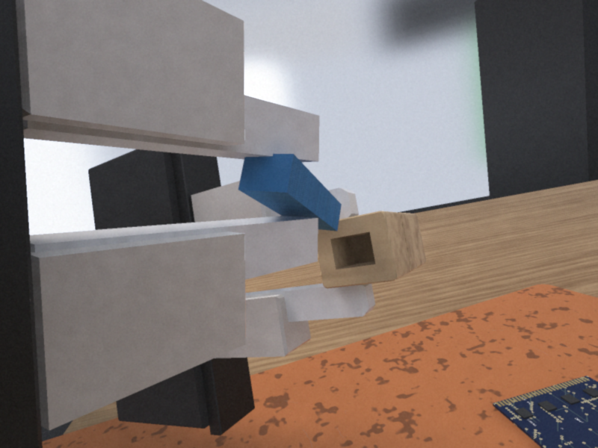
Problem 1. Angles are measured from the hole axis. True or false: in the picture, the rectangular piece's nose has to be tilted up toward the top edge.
True
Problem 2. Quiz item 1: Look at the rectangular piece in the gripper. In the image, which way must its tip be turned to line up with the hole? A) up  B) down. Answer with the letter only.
A
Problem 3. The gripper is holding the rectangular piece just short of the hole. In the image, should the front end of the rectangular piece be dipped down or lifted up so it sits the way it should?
up
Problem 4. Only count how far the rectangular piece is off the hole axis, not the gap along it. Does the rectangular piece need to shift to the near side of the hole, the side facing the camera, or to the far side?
near
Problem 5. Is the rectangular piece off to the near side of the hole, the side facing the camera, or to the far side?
far
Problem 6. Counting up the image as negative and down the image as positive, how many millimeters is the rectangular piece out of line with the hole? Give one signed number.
-11.7 mm
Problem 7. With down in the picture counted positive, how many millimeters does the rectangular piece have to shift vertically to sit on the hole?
11.7 mm
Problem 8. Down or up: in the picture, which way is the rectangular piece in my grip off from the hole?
up
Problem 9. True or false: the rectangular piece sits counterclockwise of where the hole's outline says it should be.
False.
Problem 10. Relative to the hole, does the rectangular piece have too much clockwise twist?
Yes.
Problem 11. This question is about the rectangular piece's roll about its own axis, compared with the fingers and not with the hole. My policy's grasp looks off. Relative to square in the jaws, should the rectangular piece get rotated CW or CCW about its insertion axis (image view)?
CCW
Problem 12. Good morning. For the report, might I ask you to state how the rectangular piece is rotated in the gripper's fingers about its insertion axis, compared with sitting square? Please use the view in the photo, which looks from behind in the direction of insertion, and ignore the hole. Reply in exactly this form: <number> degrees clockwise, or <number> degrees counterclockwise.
3 degrees clockwise
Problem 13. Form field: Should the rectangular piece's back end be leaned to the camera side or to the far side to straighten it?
The back end should be leaned 8° to the far side.
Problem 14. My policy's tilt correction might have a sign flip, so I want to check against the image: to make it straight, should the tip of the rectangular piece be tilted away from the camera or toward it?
The tip should be tilted toward the camera.
